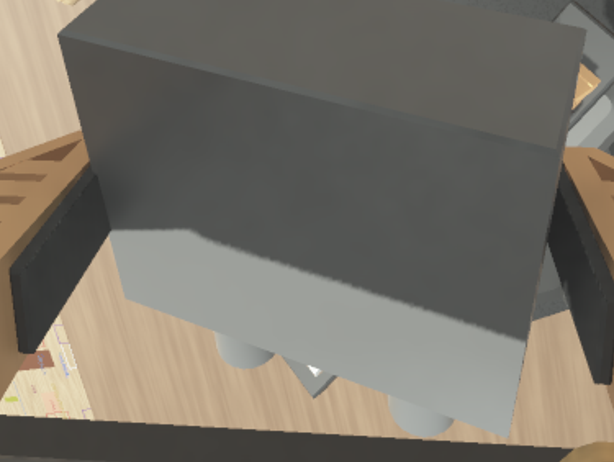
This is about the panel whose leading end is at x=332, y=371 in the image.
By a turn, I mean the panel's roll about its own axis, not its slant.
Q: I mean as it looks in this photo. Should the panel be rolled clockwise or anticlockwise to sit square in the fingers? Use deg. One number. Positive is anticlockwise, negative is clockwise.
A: 18
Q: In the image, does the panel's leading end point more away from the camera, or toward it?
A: away
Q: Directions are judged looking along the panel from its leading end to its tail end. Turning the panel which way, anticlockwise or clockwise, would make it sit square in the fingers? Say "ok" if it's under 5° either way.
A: clockwise
